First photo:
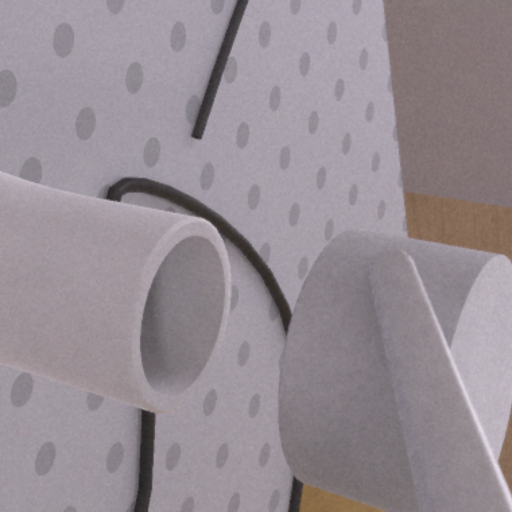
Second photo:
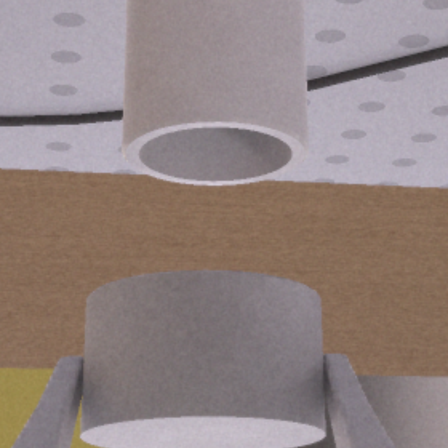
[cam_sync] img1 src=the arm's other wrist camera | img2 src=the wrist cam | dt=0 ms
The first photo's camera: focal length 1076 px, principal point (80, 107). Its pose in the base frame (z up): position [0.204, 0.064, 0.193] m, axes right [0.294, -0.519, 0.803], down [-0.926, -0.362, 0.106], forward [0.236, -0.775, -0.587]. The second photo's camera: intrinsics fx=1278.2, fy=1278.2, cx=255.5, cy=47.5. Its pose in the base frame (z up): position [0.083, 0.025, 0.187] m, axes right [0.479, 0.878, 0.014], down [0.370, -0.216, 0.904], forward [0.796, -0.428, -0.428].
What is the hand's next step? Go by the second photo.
Shift the held lid 1.4 mm to the right and 0.9 mm toward the viewer. Then guide it straight on.
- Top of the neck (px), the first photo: (185, 315)
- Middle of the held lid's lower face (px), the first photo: (334, 354)
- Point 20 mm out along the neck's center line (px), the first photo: (343, 356)
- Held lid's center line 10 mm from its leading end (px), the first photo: (423, 377)
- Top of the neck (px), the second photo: (215, 155)
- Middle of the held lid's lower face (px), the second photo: (203, 300)
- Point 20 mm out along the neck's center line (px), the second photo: (215, 312)
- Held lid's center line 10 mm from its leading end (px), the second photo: (203, 385)
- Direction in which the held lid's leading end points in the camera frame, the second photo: [-0.01, -0.90, 0.43]
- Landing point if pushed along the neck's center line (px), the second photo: (204, 158)
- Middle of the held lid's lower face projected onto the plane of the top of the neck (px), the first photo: (191, 317)
